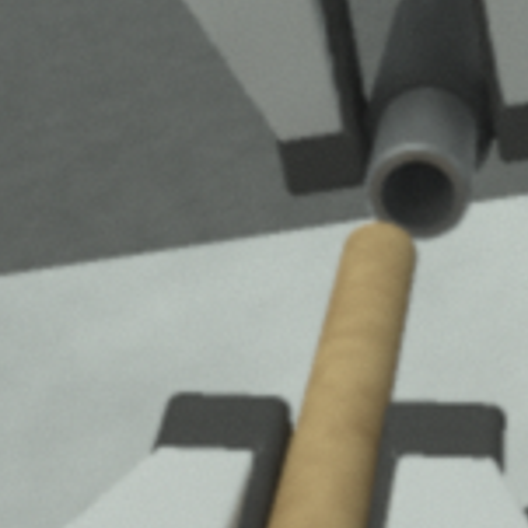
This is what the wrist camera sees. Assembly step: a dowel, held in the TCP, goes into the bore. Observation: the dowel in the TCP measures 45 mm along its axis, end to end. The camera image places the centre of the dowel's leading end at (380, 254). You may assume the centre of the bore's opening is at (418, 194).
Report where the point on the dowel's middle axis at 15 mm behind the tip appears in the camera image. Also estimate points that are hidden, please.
(351, 384)
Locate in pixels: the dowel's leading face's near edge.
(385, 223)
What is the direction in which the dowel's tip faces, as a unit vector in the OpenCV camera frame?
[-0.01, -0.53, 0.85]
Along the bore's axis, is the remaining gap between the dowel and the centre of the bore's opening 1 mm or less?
No
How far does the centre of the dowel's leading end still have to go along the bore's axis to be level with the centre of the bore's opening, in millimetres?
8.4 mm
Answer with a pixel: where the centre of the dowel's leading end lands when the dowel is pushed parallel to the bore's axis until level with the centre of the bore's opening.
(390, 206)
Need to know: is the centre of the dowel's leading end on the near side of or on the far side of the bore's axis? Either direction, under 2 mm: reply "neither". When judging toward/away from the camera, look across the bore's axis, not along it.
neither
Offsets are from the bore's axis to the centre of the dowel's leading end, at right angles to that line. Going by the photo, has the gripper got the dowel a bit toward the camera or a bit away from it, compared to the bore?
A bit away from the camera, 1.5 mm.
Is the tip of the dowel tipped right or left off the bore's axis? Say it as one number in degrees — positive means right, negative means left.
0
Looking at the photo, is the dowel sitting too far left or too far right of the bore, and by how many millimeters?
Too far left, 1.9 mm
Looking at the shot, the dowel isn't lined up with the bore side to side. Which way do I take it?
Right
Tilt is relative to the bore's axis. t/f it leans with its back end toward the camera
false
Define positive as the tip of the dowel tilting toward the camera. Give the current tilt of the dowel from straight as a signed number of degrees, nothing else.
7
